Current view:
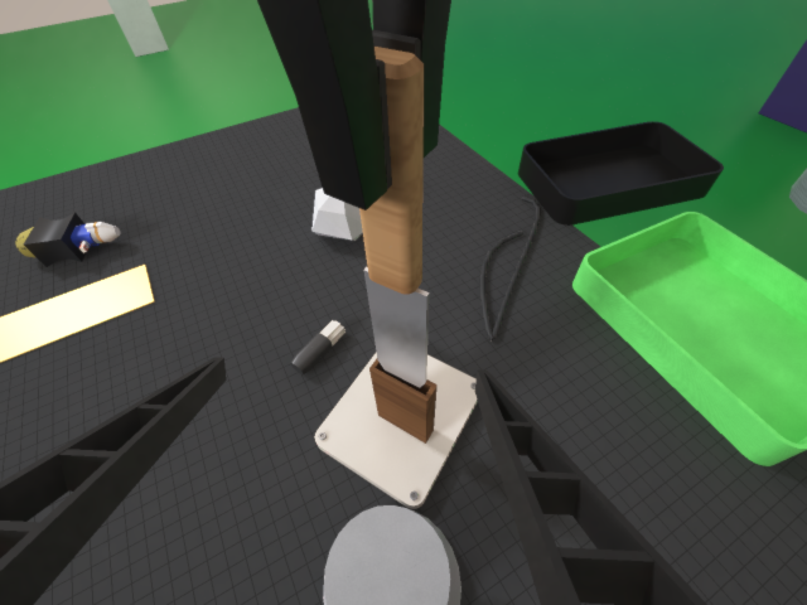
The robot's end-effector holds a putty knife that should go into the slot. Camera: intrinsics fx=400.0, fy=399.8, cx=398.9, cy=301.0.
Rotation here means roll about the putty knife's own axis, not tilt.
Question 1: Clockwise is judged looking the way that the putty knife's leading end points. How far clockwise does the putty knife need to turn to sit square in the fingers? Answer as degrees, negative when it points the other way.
+3
